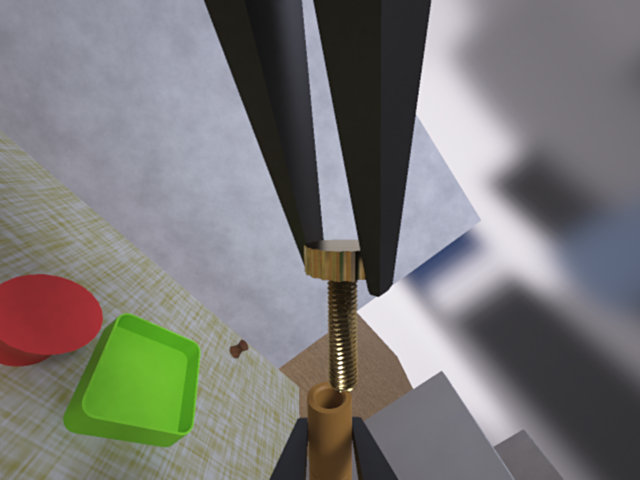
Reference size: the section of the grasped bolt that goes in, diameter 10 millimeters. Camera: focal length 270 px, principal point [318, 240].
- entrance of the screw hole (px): [329, 396]
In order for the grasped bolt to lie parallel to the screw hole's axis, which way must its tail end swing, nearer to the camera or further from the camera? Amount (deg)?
0°
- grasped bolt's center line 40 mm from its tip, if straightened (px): [342, 268]
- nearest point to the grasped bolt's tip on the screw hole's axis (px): [329, 364]
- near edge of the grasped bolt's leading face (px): [343, 392]
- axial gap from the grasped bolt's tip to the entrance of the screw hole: 13.1 mm
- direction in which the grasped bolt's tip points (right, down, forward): [0.02, 0.99, 0.14]
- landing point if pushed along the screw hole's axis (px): [343, 417]
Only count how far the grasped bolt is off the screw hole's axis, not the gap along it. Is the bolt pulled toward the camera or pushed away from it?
pulled
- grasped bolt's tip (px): [342, 383]
